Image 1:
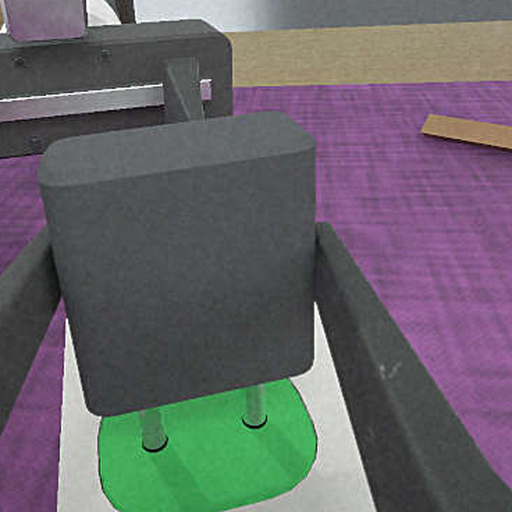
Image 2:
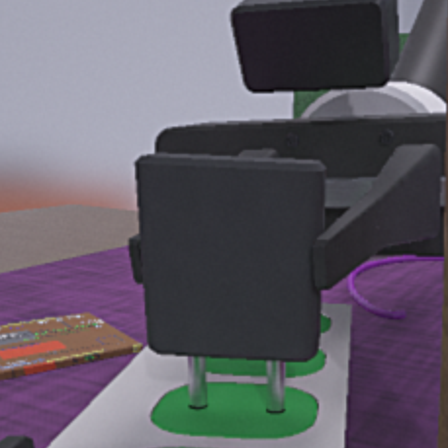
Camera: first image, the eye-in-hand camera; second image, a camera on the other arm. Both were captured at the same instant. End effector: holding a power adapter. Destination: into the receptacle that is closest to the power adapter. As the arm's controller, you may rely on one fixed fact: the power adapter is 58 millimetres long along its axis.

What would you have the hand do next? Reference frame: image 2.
It's lined up and straight, so push it straight in.
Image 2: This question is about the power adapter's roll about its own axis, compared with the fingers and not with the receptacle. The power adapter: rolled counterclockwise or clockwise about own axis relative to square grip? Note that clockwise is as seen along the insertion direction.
Counterclockwise
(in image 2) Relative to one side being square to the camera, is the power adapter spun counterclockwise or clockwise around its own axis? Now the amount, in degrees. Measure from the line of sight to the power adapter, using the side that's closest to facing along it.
11° clockwise
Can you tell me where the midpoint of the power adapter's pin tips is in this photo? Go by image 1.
(205, 429)
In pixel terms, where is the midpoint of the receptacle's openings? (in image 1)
(205, 429)
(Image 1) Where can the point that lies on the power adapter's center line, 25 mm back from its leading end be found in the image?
(194, 321)
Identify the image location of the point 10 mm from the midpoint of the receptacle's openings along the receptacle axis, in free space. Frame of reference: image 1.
(201, 389)
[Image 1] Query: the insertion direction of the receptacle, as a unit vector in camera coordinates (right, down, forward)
[0.07, 0.92, 0.39]
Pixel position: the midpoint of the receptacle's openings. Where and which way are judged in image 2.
(236, 407)
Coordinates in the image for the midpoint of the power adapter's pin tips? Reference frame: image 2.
(237, 407)
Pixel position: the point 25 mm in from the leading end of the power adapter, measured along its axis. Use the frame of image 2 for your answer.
(235, 308)
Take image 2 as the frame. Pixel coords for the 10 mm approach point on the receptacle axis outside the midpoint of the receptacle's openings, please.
(236, 369)
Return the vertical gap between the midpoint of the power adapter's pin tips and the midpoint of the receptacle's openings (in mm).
0.2
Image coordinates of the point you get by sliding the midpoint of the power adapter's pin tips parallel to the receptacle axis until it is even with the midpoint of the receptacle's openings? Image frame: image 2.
(237, 407)
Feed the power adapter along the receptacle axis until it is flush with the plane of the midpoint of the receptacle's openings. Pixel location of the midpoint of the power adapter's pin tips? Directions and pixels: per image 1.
(205, 429)
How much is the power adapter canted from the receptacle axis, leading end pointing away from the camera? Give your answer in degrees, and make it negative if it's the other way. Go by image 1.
0
